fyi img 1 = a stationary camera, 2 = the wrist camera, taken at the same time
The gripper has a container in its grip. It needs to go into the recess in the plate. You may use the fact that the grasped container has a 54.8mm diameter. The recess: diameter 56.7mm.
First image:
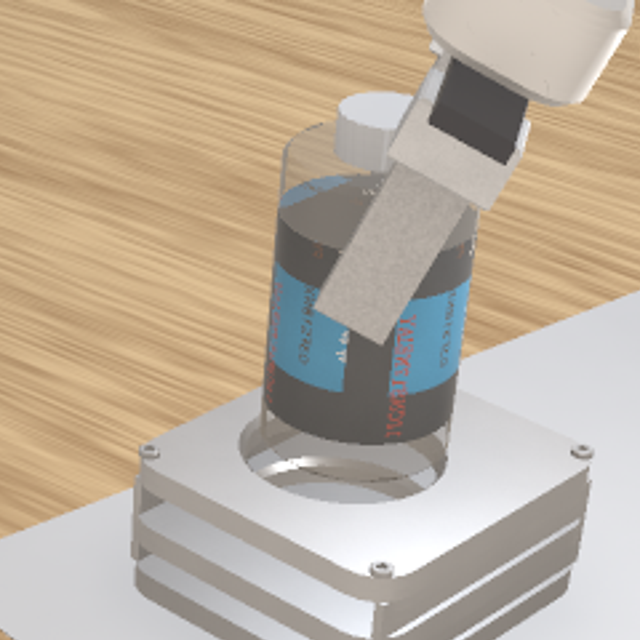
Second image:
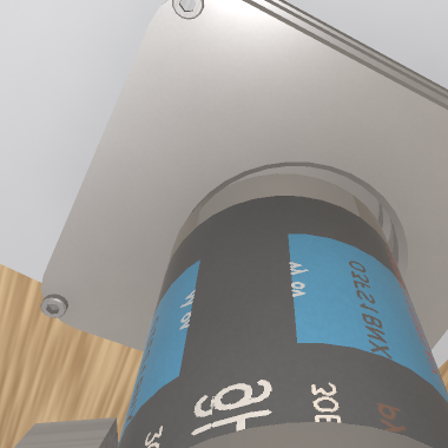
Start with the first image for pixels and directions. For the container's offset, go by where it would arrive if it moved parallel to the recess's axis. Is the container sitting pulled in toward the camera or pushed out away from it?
Pushed out away from the camera, 2.7 mm.
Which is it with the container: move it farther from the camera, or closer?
Move it closer to the camera, 2.7 mm.
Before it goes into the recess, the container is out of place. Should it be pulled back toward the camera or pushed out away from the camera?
Pulled back
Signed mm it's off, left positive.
-2.6 mm
